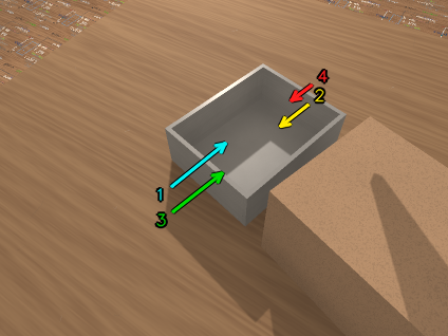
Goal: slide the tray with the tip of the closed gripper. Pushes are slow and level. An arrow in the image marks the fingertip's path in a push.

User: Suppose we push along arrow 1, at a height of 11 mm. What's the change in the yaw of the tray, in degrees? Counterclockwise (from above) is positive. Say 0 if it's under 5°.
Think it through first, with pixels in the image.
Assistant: The push goes from (172, 186) to (225, 143).
In the image, it goes mostly right.
The center of mass is at (254, 142).
The push's line passes above the center of mass.
Pushing right, above the center of mass, turns it clockwise.
Answer: -18
